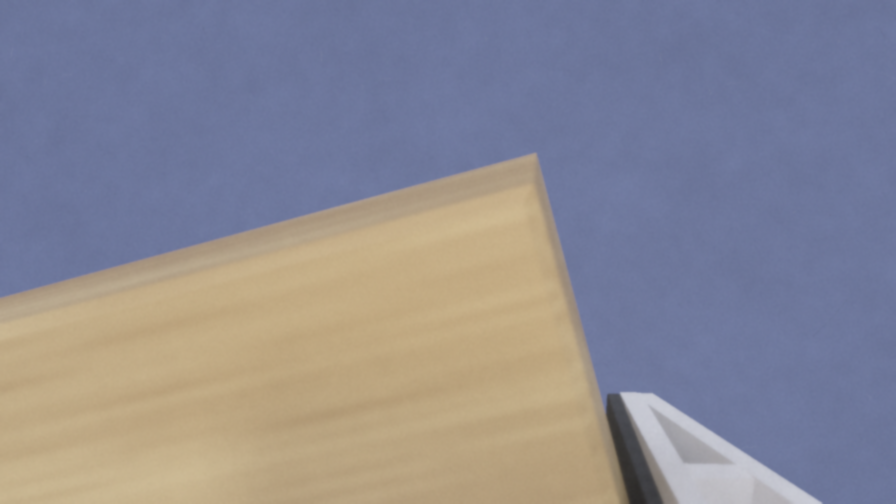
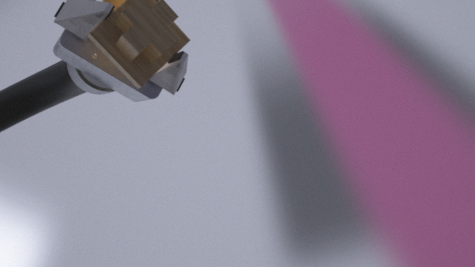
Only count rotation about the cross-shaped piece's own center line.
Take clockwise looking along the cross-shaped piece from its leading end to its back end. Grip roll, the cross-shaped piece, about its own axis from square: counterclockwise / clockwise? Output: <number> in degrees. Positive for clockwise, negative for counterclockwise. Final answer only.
16
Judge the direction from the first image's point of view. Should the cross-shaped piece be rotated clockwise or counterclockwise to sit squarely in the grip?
clockwise
